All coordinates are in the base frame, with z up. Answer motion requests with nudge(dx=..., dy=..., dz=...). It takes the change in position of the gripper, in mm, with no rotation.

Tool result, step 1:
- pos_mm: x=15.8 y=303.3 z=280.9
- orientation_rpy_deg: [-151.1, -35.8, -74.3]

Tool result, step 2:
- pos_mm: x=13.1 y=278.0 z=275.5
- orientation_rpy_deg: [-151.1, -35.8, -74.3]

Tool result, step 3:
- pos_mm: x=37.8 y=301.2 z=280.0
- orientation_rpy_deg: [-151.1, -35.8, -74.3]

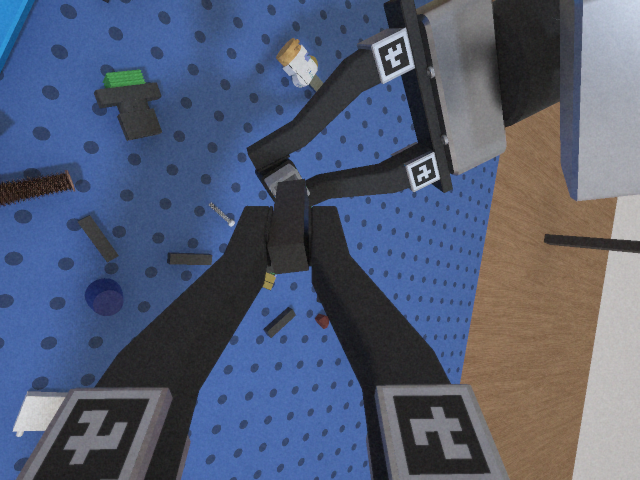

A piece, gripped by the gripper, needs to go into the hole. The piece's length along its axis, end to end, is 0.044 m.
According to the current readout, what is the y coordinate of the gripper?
301.2 mm
